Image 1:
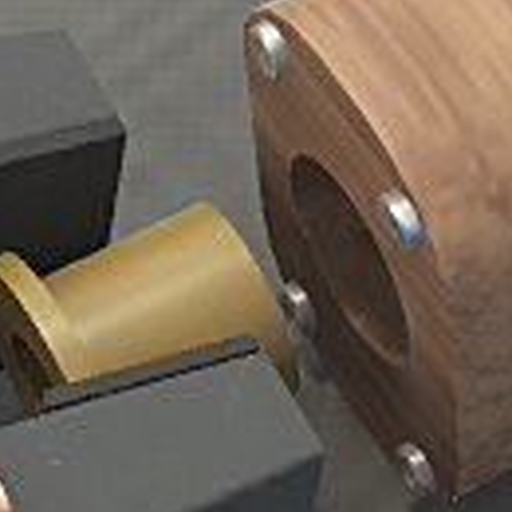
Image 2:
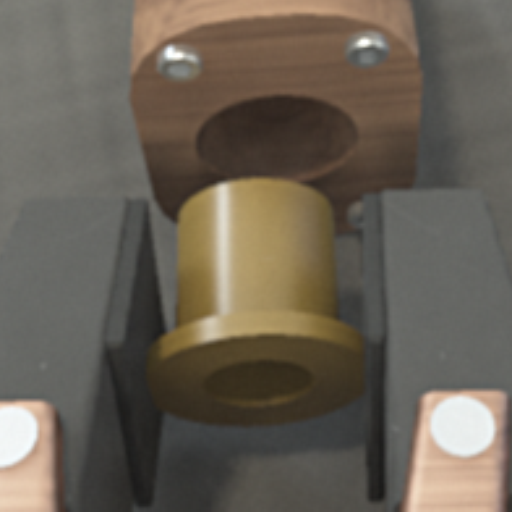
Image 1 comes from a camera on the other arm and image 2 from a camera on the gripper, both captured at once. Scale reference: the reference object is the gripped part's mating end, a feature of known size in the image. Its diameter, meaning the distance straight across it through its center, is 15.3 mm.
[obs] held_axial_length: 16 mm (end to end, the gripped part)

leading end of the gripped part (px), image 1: [246, 299]
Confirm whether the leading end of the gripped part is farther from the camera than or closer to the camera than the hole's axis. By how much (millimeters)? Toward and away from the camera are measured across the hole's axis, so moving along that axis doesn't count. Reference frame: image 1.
3 mm farther
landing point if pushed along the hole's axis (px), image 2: [254, 155]
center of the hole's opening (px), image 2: [277, 141]
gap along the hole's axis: 7 mm
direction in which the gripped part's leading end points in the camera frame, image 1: [0.85, -0.44, 0.29]
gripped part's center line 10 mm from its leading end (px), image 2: [257, 317]
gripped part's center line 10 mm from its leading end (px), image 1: [122, 359]
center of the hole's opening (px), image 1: [349, 260]
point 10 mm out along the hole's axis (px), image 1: [227, 321]
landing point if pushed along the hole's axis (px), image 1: [333, 255]
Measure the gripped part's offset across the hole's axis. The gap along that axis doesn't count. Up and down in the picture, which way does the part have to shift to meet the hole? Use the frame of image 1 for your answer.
Down
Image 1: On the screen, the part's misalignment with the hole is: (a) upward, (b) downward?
(a) upward
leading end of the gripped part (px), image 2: [256, 219]
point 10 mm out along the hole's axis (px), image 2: [281, 231]
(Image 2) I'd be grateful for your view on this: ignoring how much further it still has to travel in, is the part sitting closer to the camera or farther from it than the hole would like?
farther
